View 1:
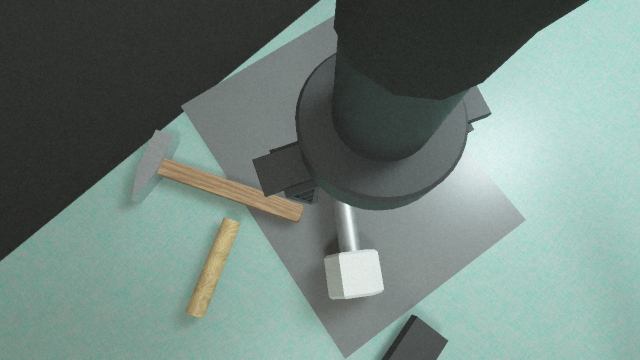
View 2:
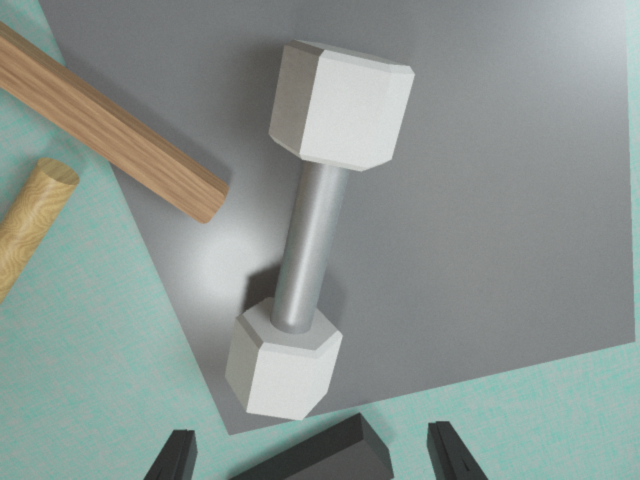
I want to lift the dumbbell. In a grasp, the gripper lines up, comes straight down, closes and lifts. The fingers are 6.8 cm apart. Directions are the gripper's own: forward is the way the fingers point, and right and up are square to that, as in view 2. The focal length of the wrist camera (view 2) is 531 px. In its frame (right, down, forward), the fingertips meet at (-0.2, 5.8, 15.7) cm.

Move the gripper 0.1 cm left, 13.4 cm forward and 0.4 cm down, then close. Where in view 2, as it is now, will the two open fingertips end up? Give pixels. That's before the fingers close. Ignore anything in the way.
(241, 258) and (369, 255)

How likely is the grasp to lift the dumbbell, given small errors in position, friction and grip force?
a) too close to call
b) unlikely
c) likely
b

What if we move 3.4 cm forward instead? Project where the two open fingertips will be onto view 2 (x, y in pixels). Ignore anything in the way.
(215, 367) and (407, 362)

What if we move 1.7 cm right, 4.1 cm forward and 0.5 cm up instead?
(262, 344) and (449, 339)

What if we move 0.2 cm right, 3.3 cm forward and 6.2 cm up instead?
(201, 203) and (424, 198)
